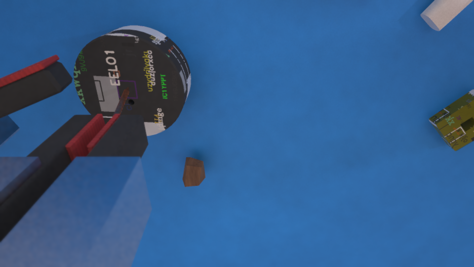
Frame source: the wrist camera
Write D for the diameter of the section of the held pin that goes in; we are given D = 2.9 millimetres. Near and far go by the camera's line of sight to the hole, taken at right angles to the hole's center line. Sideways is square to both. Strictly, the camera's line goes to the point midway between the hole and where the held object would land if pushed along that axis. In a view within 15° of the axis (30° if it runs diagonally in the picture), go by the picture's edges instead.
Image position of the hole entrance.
[131, 102]
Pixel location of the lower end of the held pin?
[128, 87]
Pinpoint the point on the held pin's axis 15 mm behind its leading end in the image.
[121, 103]
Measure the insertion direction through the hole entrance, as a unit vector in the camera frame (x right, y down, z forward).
[0.00, -0.51, 0.86]
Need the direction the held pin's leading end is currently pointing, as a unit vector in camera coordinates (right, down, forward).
[-0.07, -0.68, 0.73]
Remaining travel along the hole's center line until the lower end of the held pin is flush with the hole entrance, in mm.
2.5 mm
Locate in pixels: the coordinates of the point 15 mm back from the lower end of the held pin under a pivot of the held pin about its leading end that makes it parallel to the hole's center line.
[118, 97]
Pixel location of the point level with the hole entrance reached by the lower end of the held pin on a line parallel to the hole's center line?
[129, 85]
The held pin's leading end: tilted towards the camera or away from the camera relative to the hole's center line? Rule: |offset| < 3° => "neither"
Towards
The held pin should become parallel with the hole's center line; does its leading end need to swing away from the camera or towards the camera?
Away
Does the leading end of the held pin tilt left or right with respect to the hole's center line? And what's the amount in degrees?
11° left
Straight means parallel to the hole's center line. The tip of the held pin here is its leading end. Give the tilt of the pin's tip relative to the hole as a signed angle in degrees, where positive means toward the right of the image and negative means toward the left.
-11°
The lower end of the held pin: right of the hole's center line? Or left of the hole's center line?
Left
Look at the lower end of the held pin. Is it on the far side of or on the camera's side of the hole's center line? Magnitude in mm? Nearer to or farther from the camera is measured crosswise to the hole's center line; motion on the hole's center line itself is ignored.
8.0 mm to the camera's side
